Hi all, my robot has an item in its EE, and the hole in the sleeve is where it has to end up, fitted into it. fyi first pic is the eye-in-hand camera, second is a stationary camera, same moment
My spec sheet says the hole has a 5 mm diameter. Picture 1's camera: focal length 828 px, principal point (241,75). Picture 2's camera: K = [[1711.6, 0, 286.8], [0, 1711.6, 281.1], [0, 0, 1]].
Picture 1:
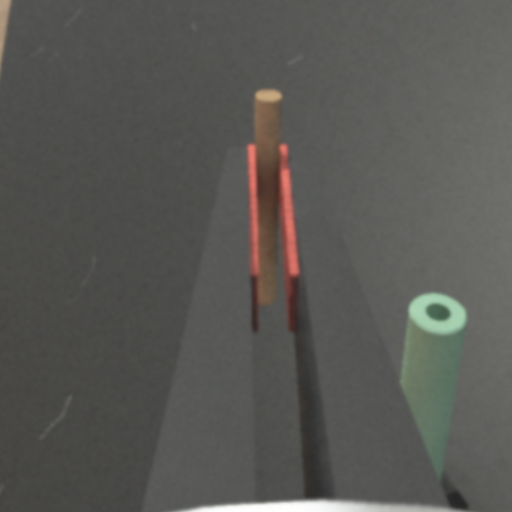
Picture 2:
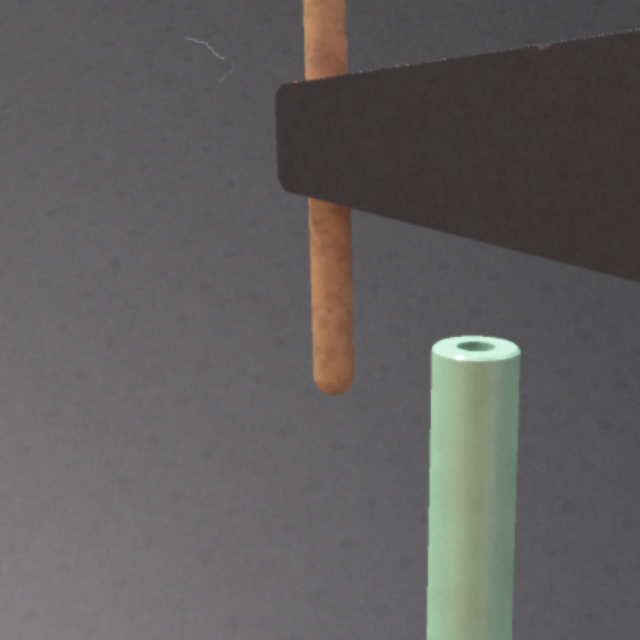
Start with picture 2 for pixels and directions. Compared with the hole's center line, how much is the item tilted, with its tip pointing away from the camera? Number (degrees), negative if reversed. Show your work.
Tip at (334,394)
30 mm back along its center line: (327,121)
If it were straight, that would be at (336,122)
The difference has a component of 0.7 px farther from the camera
At about 1.27 px/mm, that's 0.7 / 1.27 = 0.6 mm
Its back end leans asin(0.6 / 30) = 1° that way, so its tip points closer to the camera
So: -1

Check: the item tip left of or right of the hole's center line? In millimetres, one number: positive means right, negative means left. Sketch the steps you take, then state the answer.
Tip at (334,394), hole at (476,346)
Gap along the axis ≈ 2.1 mm
Pushed straight in, it lands at (334,412)
Its miss has a component of 139.9 px left
Scale that way ≈ 8.47 px/mm
Offset = 139.9 / 8.47 = 16.5 mm
So: -16.5

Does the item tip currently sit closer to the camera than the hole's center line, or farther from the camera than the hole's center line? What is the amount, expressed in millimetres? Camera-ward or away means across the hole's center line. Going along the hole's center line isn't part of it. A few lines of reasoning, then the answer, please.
Picture 2: tip at (334,394), hole at (476,346)
Picture 1: tip at (265,302), hole at (438,312)
Let g be the gap along the axis, d the offset away from picture 2's camera, and s the offset to the right in picture 2
s ≈ -16.5 mm
In picture 2 it looks -5.7 mm out along the axis: 0.97 g + 0.25 d + 0.01 s = -5.7
In picture 1 it looks -32.7 mm across the axis (right is positive): 0.7 d + 0.71 s = -32.7
Solving: g = 2.0 mm, d = -30.0 mm
So: 30.0 mm closer

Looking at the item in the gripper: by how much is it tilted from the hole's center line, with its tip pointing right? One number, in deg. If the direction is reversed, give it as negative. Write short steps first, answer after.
Tip at (334,394)
30 mm back along its center line: (327,121)
If it were straight, that would be at (336,122)
The difference has a component of 8.6 px left
At about 9.4 px/mm, that's 8.6 / 9.4 = 0.9 mm
Its back end leans asin(0.9 / 30) = 2° that way, so its tip points right
So: 2
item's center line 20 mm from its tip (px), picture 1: (266,218)
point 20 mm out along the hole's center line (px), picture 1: (449,230)
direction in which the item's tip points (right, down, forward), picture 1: [0.00, 0.90, 0.43]
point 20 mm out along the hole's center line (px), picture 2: (479,190)
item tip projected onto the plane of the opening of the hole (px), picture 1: (265,310)
